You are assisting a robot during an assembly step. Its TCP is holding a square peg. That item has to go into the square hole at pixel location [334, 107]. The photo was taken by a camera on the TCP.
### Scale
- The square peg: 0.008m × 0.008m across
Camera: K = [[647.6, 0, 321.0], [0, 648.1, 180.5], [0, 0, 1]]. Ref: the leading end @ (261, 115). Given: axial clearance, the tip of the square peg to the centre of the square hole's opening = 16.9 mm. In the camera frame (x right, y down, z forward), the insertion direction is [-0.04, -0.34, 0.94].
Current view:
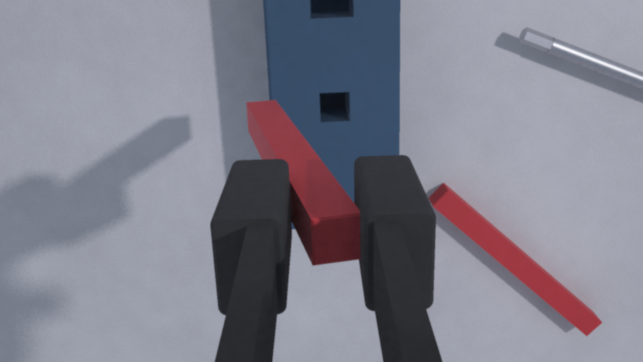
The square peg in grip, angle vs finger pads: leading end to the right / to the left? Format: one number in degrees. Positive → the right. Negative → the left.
-12
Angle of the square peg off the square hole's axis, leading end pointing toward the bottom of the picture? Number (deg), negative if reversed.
0
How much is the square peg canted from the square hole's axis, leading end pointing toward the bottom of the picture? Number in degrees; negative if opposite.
0
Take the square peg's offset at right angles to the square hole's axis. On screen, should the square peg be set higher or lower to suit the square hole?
lower
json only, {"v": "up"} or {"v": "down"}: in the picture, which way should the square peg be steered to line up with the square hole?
{"v": "down"}
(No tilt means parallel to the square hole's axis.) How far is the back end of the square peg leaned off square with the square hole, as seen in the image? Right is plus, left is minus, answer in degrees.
11°
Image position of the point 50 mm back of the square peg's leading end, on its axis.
(295, 171)
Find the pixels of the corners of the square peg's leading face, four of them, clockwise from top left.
(246, 102), (275, 99), (276, 128), (248, 130)
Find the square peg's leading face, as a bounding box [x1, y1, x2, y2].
[246, 99, 276, 130]
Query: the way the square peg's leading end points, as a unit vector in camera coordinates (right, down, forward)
[-0.22, -0.32, 0.92]
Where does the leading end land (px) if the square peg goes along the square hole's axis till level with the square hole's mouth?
(264, 101)
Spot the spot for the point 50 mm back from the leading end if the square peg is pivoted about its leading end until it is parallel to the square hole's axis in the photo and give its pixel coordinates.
(250, 175)
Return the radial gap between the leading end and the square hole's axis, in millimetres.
21 mm
